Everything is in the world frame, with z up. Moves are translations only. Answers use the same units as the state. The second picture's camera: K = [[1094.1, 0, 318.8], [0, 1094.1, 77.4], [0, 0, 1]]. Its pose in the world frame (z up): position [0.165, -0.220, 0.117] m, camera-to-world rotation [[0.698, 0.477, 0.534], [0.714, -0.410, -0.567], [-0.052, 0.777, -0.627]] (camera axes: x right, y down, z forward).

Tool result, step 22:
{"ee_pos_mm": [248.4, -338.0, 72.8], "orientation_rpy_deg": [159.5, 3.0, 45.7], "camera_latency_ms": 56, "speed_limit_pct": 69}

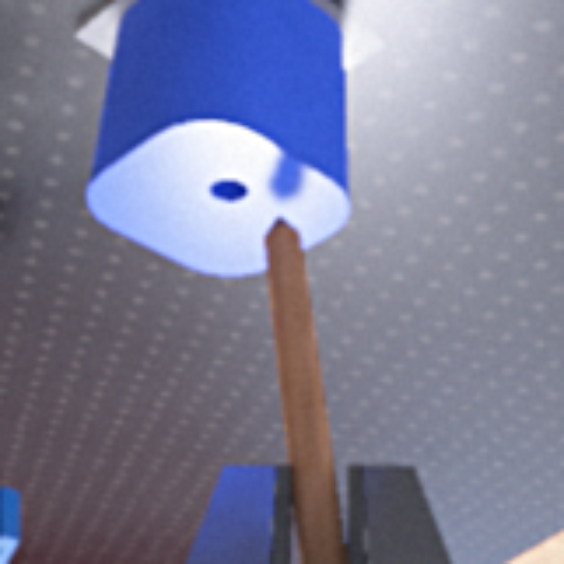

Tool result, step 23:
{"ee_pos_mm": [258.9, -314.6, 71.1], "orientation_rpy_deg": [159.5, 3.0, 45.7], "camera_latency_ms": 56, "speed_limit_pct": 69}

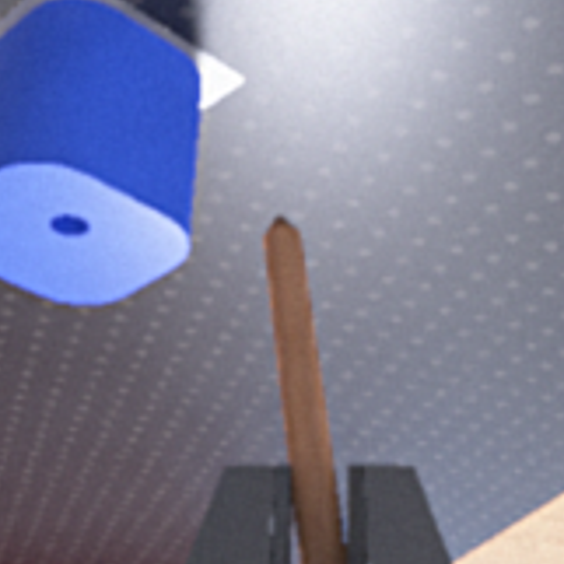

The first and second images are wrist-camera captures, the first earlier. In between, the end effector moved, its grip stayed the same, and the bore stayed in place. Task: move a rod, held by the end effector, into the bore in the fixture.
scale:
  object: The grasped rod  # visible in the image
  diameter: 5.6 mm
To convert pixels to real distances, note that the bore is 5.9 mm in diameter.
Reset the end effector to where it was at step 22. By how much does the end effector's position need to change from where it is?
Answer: [-10.5, -23.4, 1.7]

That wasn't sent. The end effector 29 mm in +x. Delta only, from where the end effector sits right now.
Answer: [29.0, 0.0, 0.0]
